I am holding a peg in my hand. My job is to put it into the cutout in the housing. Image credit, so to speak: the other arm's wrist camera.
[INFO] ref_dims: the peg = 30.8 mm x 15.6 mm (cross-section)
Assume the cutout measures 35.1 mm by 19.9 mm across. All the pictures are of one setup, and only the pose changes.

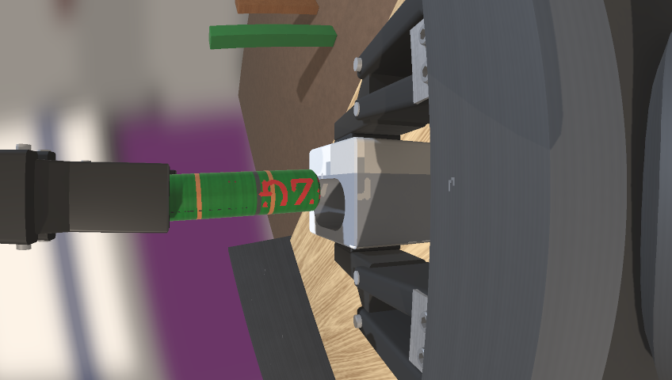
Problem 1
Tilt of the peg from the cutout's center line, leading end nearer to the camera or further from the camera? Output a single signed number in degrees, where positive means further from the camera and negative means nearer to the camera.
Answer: +3
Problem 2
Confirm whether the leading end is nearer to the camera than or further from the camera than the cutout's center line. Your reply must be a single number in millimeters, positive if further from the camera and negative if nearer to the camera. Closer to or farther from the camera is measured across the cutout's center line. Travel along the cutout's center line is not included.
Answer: +1
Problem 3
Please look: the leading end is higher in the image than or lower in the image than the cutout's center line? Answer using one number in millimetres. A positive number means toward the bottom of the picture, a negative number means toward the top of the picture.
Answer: -6
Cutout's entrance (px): x=327, y=203
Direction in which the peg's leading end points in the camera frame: [0.89, -0.05, 0.44]

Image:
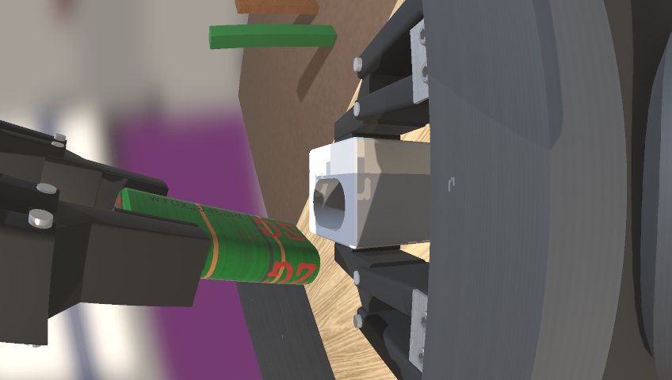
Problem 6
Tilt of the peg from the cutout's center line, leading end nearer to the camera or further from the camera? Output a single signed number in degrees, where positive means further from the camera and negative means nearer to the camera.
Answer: +24
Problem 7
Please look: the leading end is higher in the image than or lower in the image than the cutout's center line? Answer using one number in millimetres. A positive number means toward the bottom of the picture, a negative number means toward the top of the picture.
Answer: +19
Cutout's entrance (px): x=327, y=203
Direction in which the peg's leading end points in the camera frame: [0.68, 0.21, 0.70]
